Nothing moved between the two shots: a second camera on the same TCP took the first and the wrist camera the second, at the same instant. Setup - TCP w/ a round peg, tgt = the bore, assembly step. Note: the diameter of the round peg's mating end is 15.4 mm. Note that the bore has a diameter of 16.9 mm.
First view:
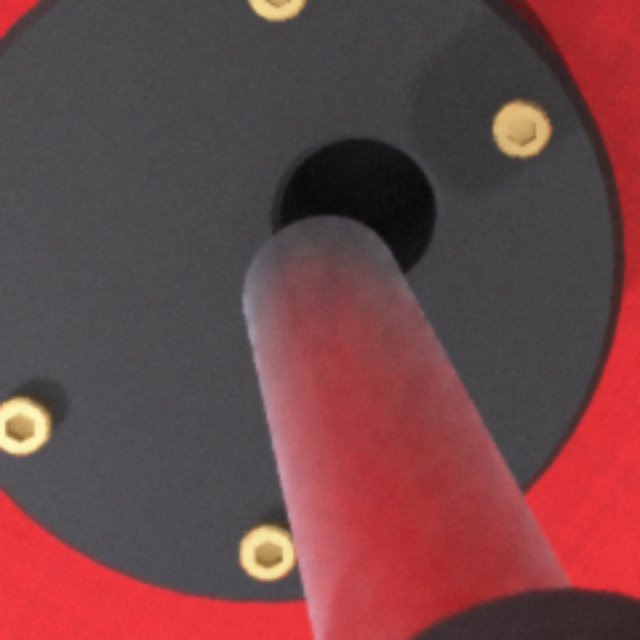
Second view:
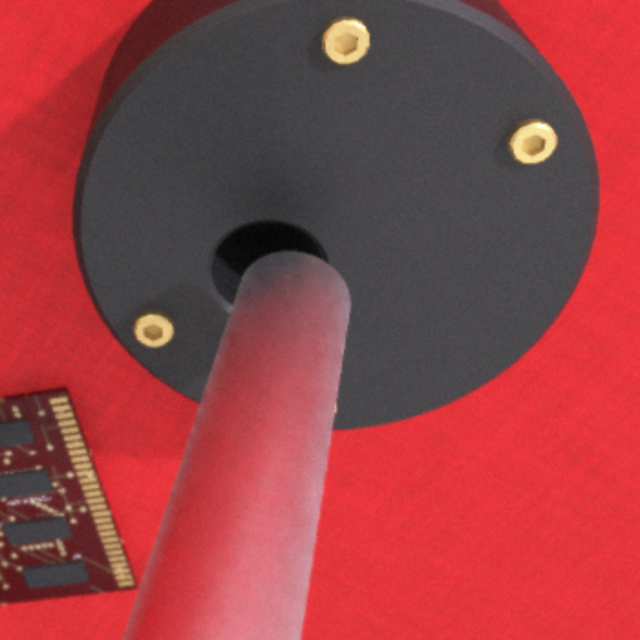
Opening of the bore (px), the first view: (358, 217)
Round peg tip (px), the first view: (321, 291)
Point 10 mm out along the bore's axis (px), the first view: (354, 246)
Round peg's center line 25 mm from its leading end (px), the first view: (360, 394)
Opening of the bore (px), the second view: (267, 273)
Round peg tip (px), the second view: (293, 299)
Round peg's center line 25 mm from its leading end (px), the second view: (265, 416)
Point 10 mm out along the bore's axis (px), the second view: (270, 311)
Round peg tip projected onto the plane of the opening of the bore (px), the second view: (288, 251)
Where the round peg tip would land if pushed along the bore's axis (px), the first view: (330, 251)

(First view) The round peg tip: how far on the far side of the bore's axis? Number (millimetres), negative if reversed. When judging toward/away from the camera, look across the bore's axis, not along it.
4.2

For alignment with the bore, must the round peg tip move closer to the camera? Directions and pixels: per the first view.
Yes

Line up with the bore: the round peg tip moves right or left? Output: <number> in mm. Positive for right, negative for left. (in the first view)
2.4

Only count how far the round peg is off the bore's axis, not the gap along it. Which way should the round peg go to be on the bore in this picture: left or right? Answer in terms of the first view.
right

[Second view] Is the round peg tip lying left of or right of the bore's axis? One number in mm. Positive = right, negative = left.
3.4

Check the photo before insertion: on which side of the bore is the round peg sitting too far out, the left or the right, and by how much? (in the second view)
The right, 3.4 mm
